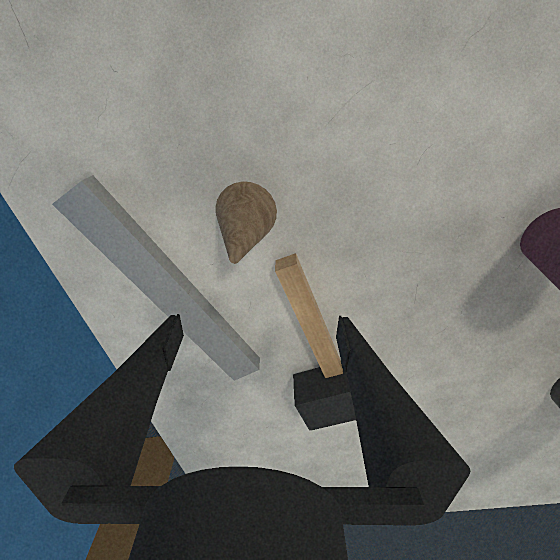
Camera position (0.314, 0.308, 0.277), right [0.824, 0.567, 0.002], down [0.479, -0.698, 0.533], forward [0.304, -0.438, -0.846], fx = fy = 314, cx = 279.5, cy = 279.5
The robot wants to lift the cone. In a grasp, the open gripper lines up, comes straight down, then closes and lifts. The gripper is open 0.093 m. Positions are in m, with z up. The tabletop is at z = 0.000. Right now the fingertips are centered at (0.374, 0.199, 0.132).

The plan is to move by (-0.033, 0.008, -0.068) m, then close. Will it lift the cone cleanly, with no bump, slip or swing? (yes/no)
yes

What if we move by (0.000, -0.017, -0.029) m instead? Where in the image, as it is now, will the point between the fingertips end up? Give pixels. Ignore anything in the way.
(249, 313)

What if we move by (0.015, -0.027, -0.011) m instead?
(258, 349)

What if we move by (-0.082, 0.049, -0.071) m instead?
(198, 149)

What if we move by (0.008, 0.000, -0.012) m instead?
(271, 319)
